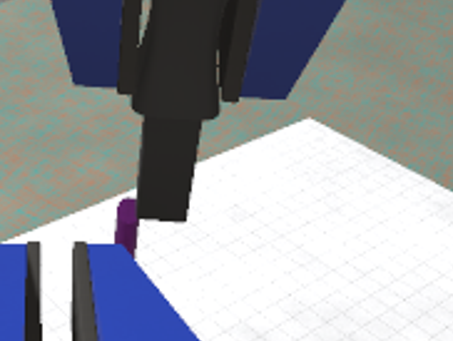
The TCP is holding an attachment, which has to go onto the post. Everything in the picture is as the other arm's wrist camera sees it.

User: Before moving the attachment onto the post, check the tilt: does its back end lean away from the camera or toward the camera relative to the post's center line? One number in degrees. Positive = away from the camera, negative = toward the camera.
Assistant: -8.7
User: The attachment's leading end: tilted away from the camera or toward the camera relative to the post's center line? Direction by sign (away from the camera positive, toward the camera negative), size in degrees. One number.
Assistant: +8.7
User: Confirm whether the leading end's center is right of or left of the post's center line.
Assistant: right
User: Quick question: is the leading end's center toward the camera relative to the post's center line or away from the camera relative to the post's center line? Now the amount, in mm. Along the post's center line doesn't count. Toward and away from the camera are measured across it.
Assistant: 4 mm toward
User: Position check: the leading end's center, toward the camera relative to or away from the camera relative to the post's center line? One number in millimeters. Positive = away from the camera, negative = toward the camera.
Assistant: -4
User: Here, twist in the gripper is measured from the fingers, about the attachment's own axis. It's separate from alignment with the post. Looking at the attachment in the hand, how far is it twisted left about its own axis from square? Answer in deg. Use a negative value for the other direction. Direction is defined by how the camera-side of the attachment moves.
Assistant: 0.0
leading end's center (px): [161, 196]
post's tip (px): [128, 210]
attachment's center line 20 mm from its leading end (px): [173, 97]
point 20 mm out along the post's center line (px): [139, 108]
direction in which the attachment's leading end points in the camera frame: [0.01, 0.76, 0.65]
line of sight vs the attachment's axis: 46.6°
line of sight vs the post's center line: 54.1°
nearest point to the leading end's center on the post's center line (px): [131, 179]
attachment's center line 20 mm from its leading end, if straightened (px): [175, 87]
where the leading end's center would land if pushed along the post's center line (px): [157, 227]
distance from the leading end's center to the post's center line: 6 mm
